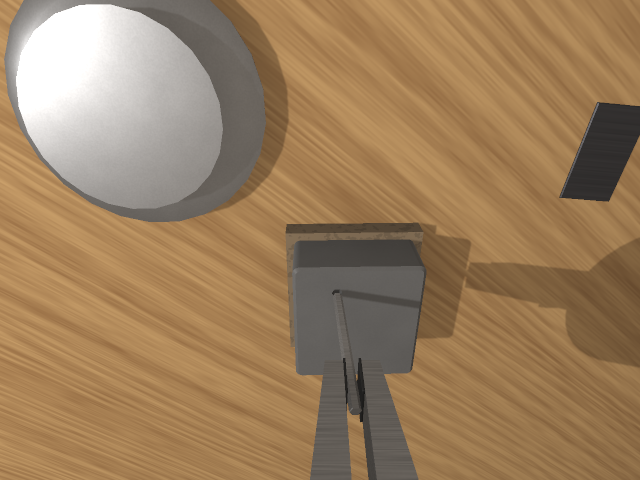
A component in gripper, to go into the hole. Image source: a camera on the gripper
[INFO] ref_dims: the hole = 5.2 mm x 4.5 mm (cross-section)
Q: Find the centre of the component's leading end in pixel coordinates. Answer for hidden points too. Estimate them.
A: (337, 295)
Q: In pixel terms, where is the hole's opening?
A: (337, 293)
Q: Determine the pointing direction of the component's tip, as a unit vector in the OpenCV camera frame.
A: [-0.06, -0.48, 0.87]
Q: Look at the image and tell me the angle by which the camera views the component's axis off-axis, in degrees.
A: 37°
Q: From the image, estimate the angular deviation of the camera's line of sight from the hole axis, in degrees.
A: 36°
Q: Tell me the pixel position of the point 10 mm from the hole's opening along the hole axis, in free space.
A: (338, 306)
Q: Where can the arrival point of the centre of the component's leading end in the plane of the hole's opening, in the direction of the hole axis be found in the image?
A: (337, 292)
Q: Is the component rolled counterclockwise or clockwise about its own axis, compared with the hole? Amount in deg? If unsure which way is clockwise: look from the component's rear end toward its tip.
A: Hard to tell from this view: probably between 9° clockwise and 23° counterclockwise. I'd look again from closer, or from another side.
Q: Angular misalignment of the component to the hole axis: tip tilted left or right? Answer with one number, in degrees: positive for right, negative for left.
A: -2
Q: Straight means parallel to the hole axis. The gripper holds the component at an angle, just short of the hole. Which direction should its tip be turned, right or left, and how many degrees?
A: Right, 2 degrees
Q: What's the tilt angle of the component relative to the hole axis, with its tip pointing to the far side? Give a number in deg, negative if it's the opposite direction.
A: -1
